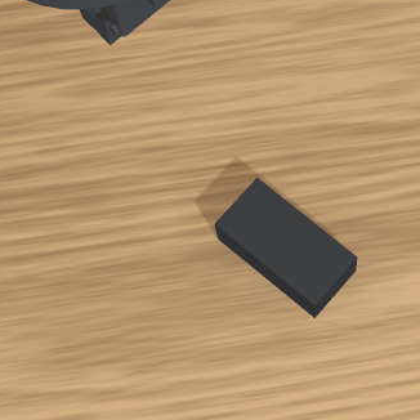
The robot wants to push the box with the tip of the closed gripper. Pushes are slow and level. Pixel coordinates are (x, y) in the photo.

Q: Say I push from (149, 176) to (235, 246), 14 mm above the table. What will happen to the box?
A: It slides, and turns counterclockwise by about 10° (seen from above).
